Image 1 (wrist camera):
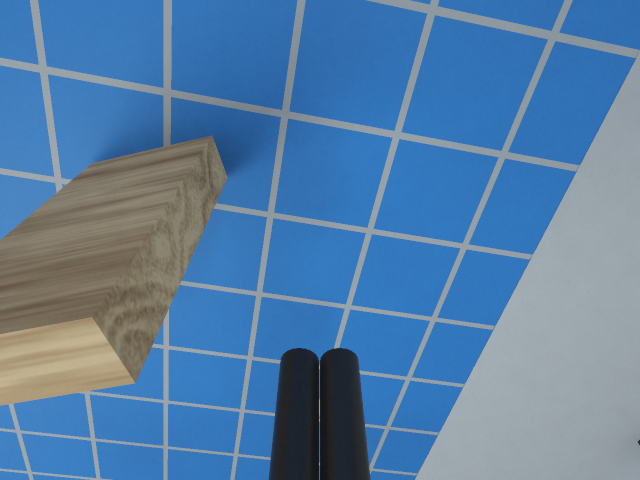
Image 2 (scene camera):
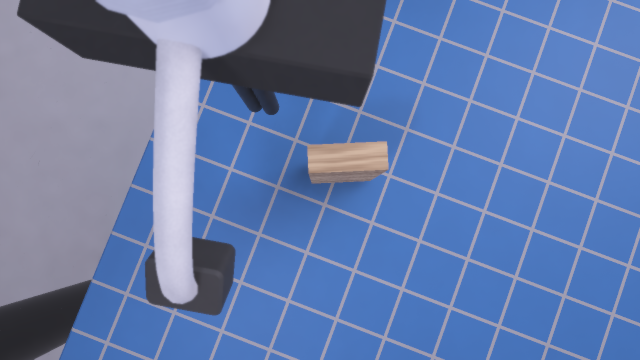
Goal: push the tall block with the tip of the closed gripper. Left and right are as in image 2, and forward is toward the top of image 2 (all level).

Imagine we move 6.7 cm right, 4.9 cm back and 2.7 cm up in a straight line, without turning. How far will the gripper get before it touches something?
About 4.8 cm
